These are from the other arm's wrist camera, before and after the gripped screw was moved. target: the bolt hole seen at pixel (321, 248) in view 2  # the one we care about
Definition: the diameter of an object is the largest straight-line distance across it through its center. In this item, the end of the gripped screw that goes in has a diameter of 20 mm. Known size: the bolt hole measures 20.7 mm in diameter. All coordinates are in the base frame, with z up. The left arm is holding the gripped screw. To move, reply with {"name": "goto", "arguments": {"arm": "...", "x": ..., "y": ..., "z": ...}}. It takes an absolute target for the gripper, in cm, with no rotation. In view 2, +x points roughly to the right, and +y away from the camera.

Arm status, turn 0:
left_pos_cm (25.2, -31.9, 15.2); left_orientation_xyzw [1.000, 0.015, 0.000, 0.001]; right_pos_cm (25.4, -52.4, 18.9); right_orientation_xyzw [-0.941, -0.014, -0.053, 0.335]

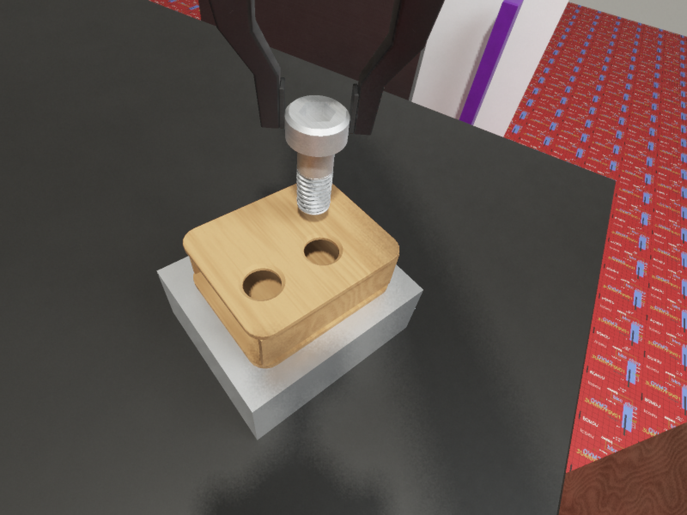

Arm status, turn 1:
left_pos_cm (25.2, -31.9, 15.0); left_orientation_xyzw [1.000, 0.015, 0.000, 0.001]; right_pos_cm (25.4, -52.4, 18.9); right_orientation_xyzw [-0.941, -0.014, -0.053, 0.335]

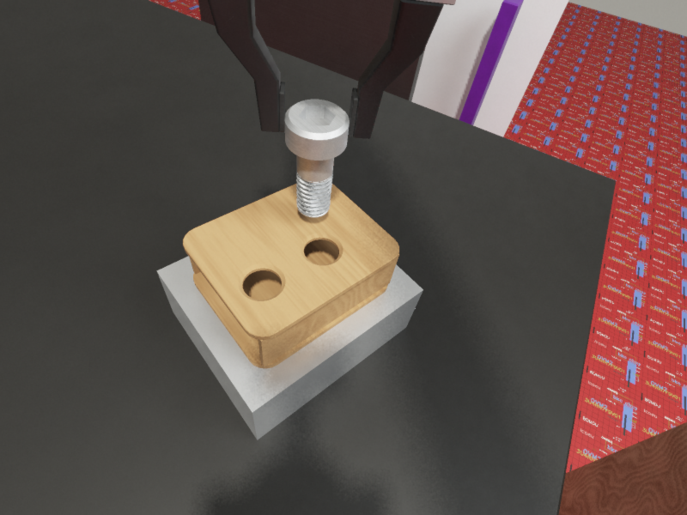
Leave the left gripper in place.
{"name": "goto", "arguments": {"arm": "left", "x": 25.2, "y": -31.9, "z": 15.0}}
